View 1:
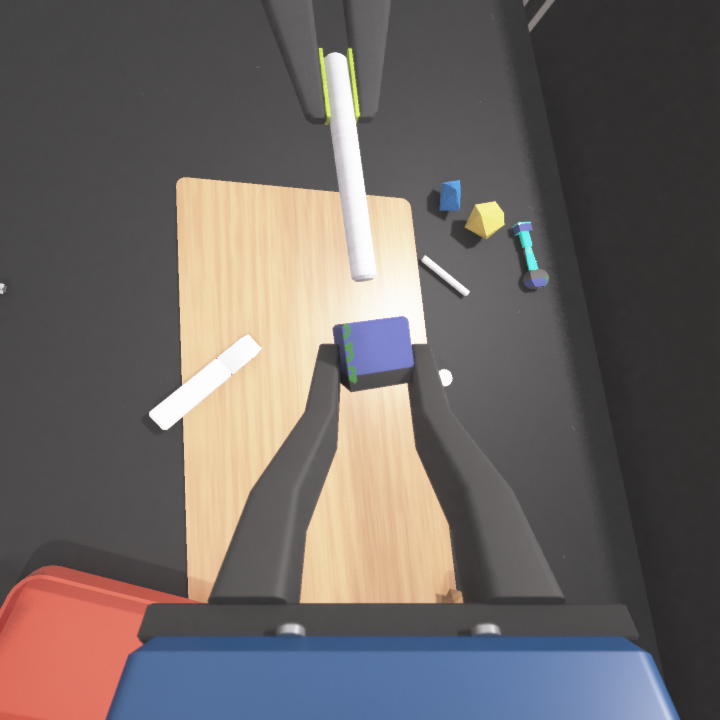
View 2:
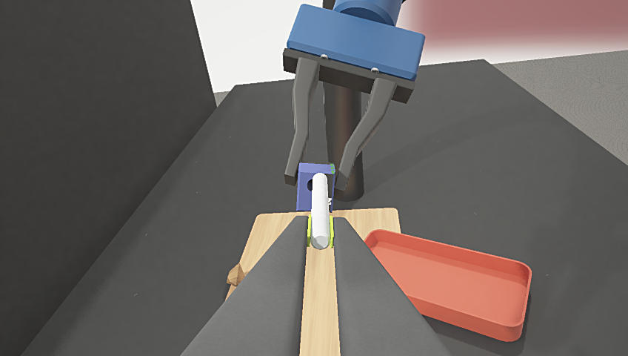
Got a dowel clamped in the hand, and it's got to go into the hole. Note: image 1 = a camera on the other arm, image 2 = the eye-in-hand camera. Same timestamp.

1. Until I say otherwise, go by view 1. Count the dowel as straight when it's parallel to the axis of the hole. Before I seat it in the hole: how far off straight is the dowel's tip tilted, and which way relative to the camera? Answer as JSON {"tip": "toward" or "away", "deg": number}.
{"tip": "toward", "deg": 4}
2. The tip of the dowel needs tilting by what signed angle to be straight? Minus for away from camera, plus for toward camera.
-4°
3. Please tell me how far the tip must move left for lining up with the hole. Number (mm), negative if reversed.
-1
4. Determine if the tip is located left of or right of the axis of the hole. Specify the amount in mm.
left, 1 mm
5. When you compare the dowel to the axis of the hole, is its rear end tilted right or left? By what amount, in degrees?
0°
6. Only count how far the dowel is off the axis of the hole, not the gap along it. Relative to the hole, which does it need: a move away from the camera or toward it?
away
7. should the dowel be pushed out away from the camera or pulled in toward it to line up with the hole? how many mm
pushed out away from the camera, 8 mm
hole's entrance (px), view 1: (373, 319)
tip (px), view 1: (364, 280)
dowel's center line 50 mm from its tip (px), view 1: (341, 114)
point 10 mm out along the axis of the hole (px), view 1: (369, 288)
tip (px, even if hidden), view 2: (319, 179)
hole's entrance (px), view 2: (313, 185)
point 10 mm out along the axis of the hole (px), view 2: (313, 191)
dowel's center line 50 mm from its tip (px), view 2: (320, 222)
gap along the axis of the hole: 12 mm
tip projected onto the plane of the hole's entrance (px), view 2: (319, 172)
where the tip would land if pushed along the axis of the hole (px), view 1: (369, 320)
